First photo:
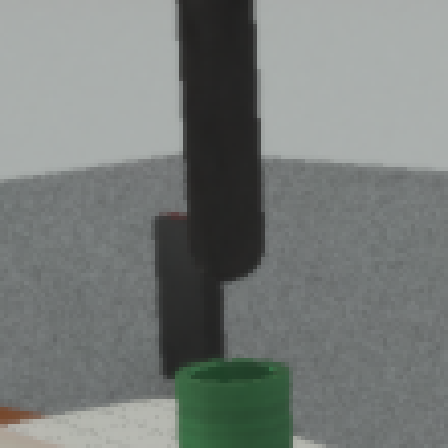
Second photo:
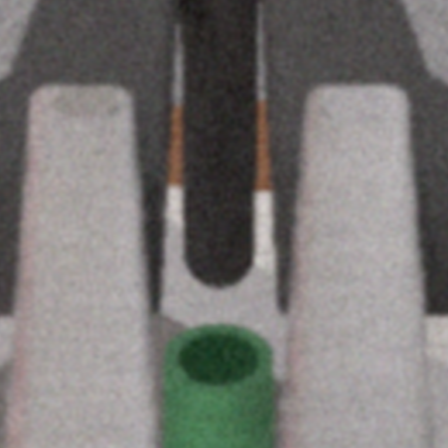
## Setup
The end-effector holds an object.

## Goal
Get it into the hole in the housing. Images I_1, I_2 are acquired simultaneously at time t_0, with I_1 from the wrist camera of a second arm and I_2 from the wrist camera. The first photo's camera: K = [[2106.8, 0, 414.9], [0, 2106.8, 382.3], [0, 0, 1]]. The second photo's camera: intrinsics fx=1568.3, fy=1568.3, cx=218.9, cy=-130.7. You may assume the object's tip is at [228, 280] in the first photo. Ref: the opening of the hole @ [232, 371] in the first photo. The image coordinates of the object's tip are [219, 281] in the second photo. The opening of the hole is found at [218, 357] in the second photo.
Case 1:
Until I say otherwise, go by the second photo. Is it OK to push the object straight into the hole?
Yes. It's lined up and straight, so push it straight in.
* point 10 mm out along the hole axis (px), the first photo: [228, 275]
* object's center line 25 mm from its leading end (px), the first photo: [216, 30]
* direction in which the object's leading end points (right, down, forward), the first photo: [0.03, 0.97, 0.22]
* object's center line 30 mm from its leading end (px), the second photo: [219, 18]
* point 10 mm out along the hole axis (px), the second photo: [219, 276]
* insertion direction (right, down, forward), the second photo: [0.00, 0.94, 0.34]
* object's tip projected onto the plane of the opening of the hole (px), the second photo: [219, 357]
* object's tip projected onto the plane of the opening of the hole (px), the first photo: [232, 371]
